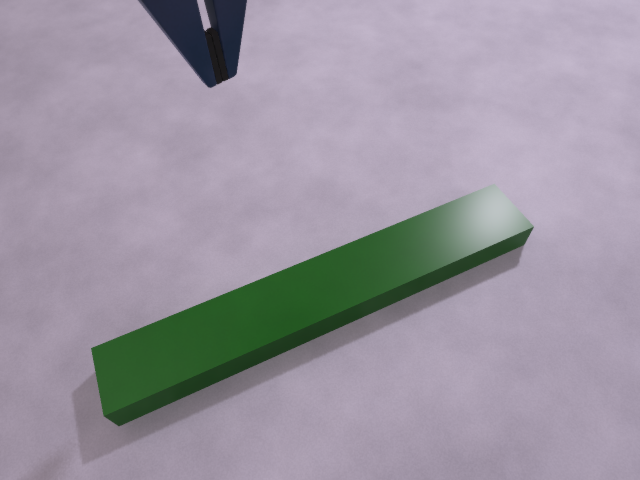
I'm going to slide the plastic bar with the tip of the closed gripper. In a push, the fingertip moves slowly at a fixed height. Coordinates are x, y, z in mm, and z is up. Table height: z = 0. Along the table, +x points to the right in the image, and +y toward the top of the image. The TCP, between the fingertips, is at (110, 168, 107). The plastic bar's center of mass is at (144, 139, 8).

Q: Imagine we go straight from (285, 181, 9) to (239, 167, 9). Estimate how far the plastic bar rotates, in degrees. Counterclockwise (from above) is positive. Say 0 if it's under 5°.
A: 0
